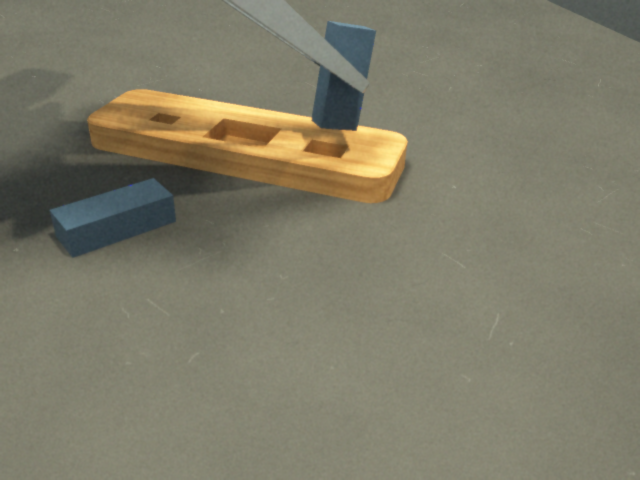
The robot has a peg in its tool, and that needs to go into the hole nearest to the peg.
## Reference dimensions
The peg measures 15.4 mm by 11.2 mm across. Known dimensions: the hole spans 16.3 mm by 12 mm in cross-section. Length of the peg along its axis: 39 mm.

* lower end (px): [333, 125]
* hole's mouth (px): [325, 147]
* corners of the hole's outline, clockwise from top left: [311, 138], [349, 145], [340, 157], [302, 150]
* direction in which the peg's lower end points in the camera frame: [-0.17, 0.91, 0.39]
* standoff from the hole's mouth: 10.7 mm
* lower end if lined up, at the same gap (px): [326, 123]
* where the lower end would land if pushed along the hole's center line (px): [332, 149]
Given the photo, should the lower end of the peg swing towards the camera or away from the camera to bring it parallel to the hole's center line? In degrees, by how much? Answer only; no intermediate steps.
12 degrees away
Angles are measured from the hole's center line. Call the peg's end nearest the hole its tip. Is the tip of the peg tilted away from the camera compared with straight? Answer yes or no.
no
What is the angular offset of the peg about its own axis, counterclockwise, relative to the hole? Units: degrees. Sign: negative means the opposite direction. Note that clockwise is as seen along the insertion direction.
39
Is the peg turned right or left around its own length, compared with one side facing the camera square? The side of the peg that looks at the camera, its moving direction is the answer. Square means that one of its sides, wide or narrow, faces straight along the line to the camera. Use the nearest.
right
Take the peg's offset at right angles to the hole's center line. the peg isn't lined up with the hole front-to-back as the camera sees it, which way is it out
forward, toward the camera
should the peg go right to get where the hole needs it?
no
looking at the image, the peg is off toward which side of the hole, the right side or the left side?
the right side
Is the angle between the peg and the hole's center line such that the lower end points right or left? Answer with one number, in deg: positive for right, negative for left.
-8
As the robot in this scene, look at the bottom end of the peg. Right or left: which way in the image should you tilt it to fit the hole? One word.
right
